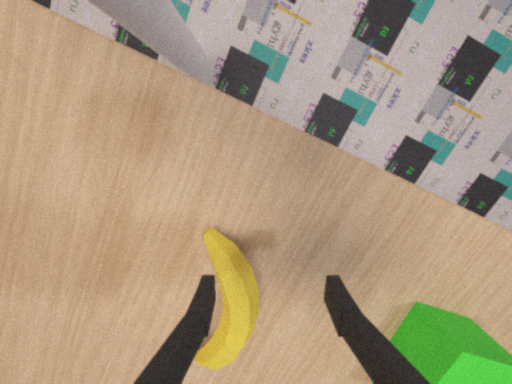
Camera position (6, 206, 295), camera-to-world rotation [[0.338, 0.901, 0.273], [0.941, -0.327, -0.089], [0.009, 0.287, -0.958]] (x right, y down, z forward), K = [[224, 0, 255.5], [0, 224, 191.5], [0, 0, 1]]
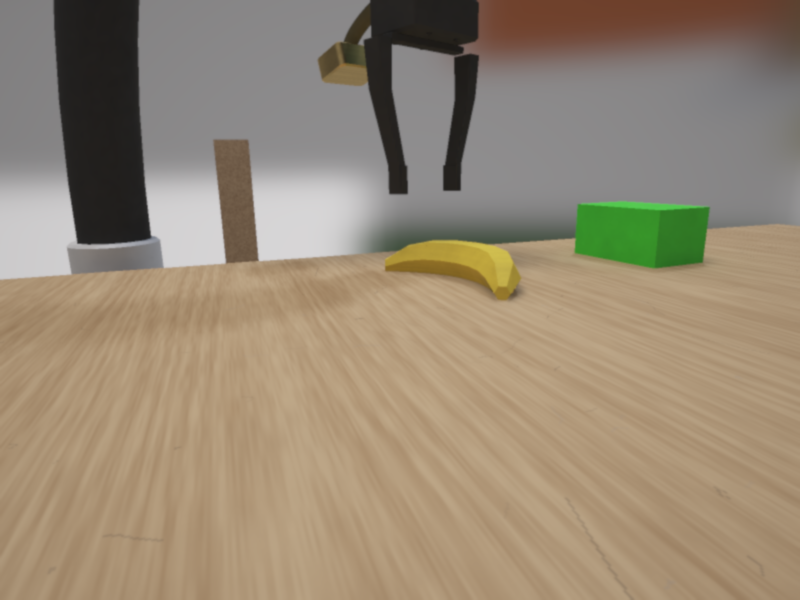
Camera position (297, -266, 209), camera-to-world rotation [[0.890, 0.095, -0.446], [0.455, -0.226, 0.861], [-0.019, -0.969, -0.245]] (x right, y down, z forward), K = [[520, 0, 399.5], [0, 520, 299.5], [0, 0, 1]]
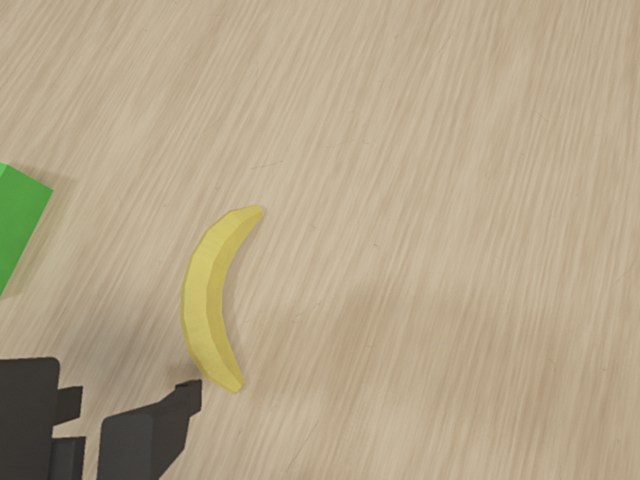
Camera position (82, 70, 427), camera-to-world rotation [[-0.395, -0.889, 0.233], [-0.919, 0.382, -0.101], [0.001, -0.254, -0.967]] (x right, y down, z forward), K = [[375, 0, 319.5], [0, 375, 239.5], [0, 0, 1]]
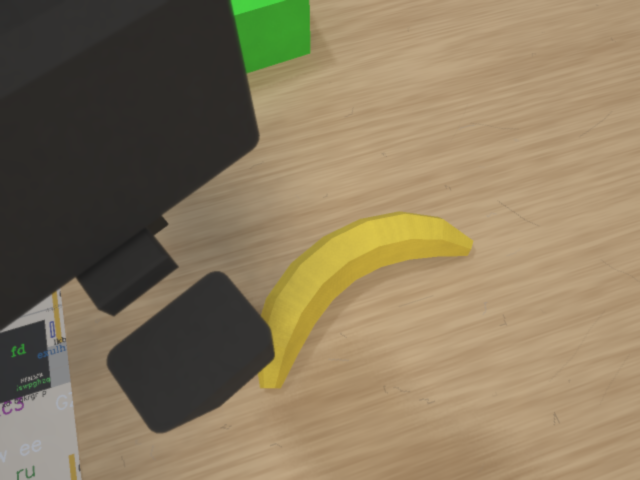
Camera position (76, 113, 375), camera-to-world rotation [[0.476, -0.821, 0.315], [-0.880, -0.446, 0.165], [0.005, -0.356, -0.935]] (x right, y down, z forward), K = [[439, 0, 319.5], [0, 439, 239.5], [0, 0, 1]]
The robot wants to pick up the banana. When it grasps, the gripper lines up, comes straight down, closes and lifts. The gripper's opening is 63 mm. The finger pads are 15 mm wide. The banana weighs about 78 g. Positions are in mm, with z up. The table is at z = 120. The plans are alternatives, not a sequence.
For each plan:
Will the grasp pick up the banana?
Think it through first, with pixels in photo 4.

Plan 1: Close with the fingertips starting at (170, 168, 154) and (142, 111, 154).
Open fingertips: (310, 199) and (380, 288)
Their height above the table: 34 mm
Way in: clear.
Between the pads: nothing. They close 6 mm short of it.
Answer: No.

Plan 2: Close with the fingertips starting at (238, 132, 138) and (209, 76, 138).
Open fingertips: (413, 149) and (480, 226)
Their height above the table: 18 mm
Way in: clear.
Between the pads: nothing. They close 6 mm to the side of it.
Answer: No.

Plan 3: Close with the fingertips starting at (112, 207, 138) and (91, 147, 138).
Open fingertips: (202, 262) and (272, 347)
Their height above the table: 18 mm
Way in: a finger hits the banana at (285, 337).
Answer: No.

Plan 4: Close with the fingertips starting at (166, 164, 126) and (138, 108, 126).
Open fingertips: (313, 226) and (376, 309)
Their height above the table: 6 mm
Way in: clear.
The fingers overlap it by 22 mm from their tips.
Width at the pads: 33 mm
Once gripped, the pads press on it head-on.
Weight: about 78 g
Center of mass: (347, 270), 9 mm horizontally from the middle of where it's gripped
The pads can hold that.
Answer: Yes.

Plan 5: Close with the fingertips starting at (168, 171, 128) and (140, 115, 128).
Open fingertips: (305, 218) and (367, 300)
Their height above the table: 8 mm
Way in: clear.
The fingers overlap it by 20 mm from their tips.
Width at the pads: 33 mm
Once gripped, the pads press on it head-on.
Weight: about 78 g
Center of mass: (347, 270), 9 mm horizontally from the middle of where it's gripped
The pads can hold that.
Answer: Yes.

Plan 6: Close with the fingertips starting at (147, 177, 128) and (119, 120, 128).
Open fingertips: (279, 241) and (342, 327)
Their height above the table: 8 mm
Way in: clear.
The fingers overlap it by 20 mm from their tips.
Width at the pads: 35 mm
Once gripped, the pads press on it about 5° from head-on.
Weight: about 78 g
Center of mass: (347, 270), 22 mm horizontally from the middle of where it's gripped
The pads can hold that.
Answer: Yes.
